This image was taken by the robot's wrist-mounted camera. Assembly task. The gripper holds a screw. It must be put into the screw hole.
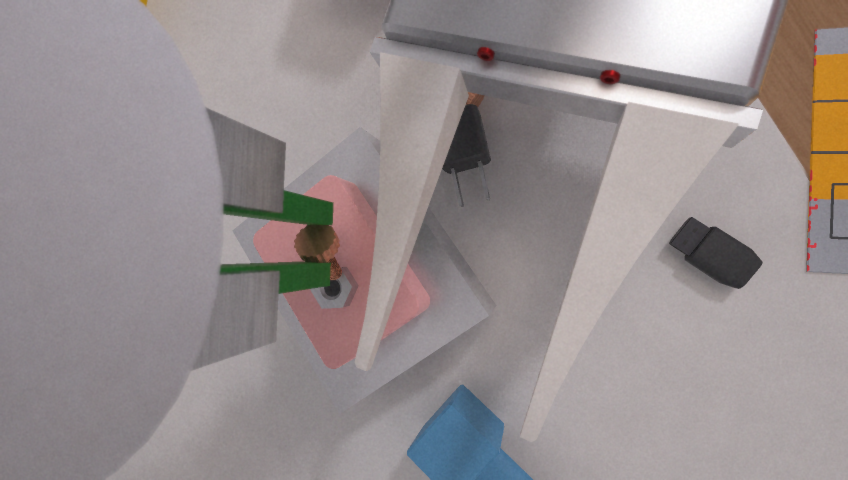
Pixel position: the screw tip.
(334, 273)
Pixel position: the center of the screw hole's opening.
(330, 288)
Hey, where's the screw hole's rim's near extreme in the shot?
(338, 287)
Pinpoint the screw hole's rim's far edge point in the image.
(322, 289)
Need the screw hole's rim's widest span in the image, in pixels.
18
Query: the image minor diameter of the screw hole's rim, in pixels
16
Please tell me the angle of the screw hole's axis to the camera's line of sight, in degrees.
27
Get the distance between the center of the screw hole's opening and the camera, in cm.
17.1 cm
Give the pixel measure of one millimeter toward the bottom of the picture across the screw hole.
2.6
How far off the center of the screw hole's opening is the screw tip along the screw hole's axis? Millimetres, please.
1.7 mm
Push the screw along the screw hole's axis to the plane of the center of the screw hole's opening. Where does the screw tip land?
(336, 273)
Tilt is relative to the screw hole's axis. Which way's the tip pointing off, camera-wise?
Away from the camera.
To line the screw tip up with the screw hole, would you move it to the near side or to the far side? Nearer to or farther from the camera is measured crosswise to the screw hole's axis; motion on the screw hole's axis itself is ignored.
far side
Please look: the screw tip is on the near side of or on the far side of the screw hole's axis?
near side
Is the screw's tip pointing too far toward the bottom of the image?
Yes
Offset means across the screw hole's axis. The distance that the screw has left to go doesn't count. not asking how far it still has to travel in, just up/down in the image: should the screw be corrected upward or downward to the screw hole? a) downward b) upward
a
